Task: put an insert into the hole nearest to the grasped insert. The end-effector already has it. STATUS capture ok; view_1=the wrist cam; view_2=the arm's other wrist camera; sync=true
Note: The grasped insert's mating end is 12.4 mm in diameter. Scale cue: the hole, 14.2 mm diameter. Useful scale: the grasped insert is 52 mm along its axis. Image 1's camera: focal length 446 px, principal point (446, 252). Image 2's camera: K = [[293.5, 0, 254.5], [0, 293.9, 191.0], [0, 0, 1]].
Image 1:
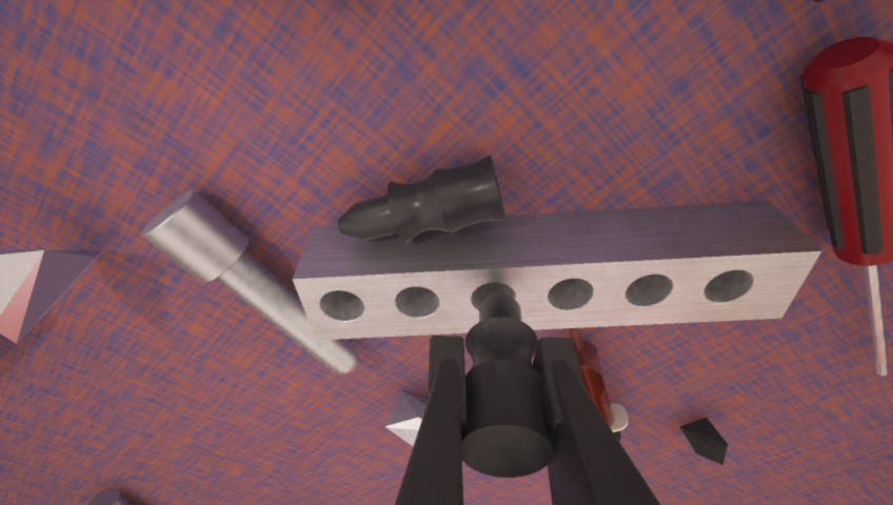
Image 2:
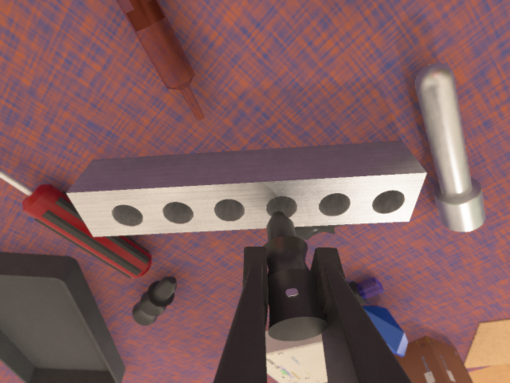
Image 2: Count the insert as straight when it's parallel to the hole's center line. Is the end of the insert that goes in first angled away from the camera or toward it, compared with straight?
toward
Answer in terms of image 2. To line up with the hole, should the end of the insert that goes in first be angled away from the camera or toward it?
away
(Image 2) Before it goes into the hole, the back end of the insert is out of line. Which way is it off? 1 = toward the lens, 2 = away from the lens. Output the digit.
2
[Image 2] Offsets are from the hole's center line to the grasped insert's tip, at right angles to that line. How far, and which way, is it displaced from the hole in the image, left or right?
1.9 mm left
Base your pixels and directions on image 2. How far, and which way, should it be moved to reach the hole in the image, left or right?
1.9 mm right
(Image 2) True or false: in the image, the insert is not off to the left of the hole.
False
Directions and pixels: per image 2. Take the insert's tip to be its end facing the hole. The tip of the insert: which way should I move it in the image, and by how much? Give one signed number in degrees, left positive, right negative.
-4°
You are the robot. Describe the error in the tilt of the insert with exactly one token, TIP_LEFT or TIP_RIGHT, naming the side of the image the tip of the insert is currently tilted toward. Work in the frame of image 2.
TIP_LEFT
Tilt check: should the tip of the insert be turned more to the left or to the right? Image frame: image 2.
right
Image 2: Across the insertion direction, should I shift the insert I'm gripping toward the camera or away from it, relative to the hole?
I should shift it toward the camera.
